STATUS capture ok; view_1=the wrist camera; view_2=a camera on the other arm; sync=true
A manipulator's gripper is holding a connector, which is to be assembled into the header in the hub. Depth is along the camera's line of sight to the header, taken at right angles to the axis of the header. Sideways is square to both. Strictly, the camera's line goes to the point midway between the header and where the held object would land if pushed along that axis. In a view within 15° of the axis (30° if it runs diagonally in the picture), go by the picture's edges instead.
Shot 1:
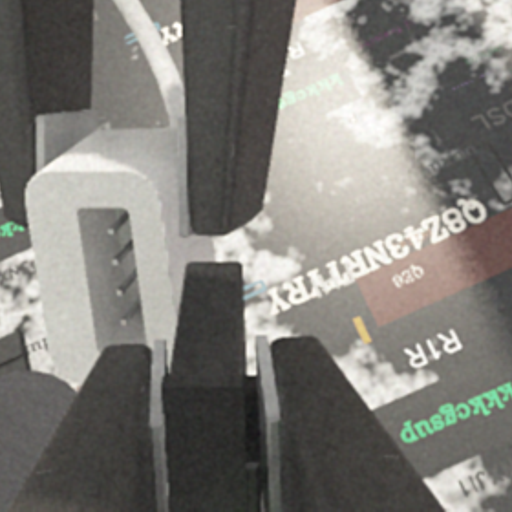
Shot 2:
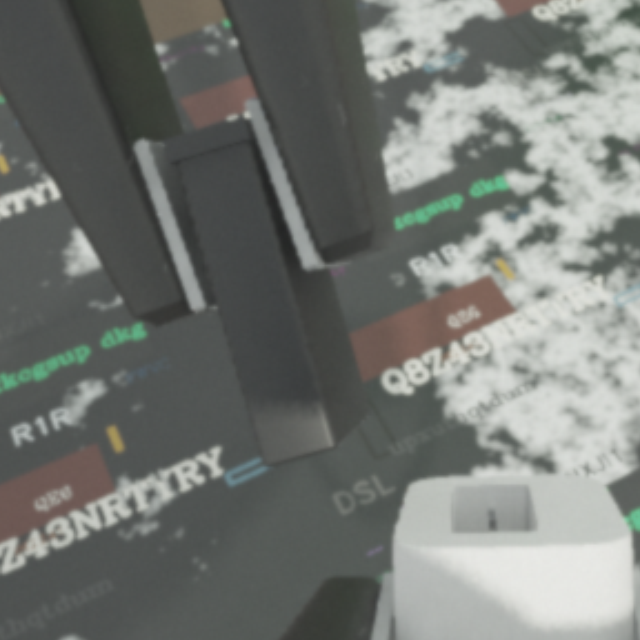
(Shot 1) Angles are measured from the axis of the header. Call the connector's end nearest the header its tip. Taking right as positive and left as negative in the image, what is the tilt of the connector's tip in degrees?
-11.6°
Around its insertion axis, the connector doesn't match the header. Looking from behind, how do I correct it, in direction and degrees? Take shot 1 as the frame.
Counter-clockwise by 3.7°
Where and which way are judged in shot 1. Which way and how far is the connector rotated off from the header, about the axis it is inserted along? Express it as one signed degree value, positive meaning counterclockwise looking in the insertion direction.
-3.7°
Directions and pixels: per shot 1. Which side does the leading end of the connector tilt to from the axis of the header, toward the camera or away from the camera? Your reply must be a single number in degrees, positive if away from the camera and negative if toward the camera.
+9.6
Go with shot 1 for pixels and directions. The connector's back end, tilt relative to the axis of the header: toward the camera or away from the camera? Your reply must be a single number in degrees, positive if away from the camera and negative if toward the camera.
-9.6
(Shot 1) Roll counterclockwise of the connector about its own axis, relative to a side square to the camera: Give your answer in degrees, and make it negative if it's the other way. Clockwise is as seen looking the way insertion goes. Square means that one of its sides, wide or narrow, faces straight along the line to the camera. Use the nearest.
+6.2
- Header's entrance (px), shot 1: [112, 282]
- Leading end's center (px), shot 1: [217, 338]
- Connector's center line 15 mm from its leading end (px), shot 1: [213, 410]
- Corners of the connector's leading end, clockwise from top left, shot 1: [185, 260], [242, 259], [249, 414], [193, 415]
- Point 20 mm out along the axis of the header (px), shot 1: [41, 363]
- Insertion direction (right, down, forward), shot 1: [0.32, -0.23, 0.92]
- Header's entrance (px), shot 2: [492, 506]
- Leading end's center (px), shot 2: [322, 439]
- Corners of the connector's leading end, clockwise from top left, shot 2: [261, 470], [309, 431], [373, 413], [338, 448]
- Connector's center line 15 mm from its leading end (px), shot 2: [276, 281]
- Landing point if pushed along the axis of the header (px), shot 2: [323, 501]
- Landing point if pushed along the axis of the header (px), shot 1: [231, 316]
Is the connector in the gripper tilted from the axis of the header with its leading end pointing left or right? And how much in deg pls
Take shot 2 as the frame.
15.0 deg right
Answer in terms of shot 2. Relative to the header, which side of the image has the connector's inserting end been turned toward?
Right
